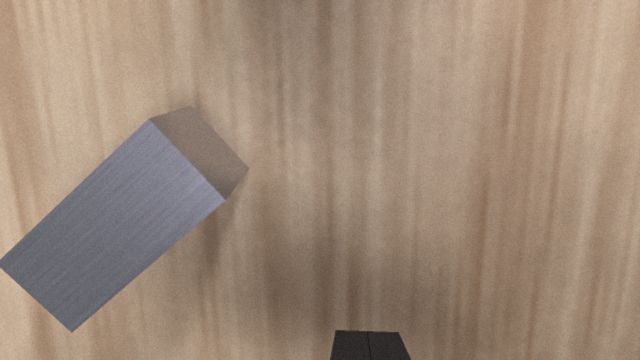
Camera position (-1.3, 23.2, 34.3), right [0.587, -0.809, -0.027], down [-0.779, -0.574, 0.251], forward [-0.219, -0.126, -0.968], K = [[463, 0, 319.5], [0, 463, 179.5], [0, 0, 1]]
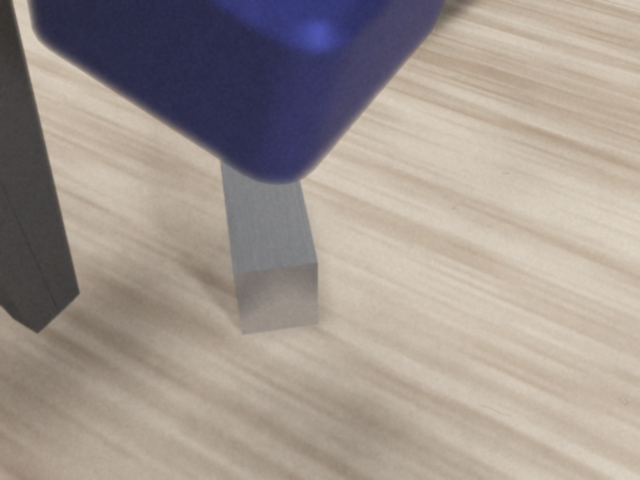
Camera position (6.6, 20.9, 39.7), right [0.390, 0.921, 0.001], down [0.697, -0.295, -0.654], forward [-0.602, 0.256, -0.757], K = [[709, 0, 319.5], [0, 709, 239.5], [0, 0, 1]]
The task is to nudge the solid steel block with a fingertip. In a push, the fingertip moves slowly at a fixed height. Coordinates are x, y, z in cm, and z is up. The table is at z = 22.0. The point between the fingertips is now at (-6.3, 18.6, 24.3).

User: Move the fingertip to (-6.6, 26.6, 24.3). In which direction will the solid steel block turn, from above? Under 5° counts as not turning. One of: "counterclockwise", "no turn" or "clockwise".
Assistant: counterclockwise

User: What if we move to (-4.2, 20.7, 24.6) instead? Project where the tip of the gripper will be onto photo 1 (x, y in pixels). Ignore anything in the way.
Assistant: (347, 234)
